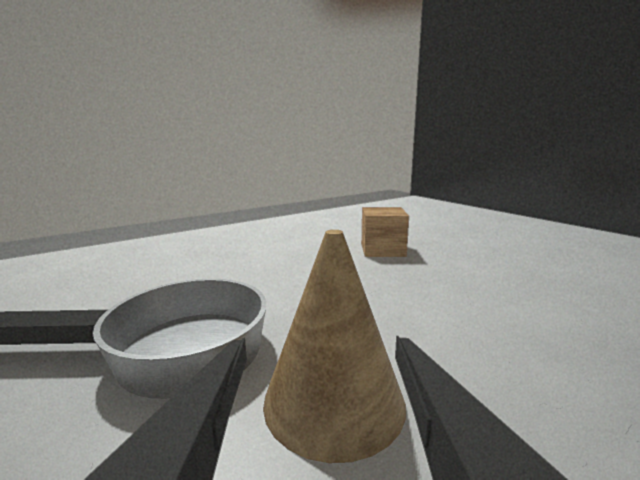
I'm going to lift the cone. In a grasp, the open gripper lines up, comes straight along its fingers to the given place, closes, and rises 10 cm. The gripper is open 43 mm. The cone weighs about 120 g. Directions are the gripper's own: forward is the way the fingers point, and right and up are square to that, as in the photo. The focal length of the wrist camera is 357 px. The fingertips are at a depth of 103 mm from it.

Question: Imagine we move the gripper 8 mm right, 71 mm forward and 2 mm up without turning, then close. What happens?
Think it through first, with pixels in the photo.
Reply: Open fingertips: (292, 257) and (382, 256)
Their height above the table: 94 mm
Way in: clear.
Between the pads: nothing. They close 4 mm short of it.
Answer: The fingers miss it, and close on air.

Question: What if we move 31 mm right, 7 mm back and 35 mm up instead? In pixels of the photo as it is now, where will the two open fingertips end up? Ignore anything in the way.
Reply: (357, 238) and (536, 236)

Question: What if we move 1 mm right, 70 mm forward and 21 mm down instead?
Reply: (279, 302) and (366, 301)
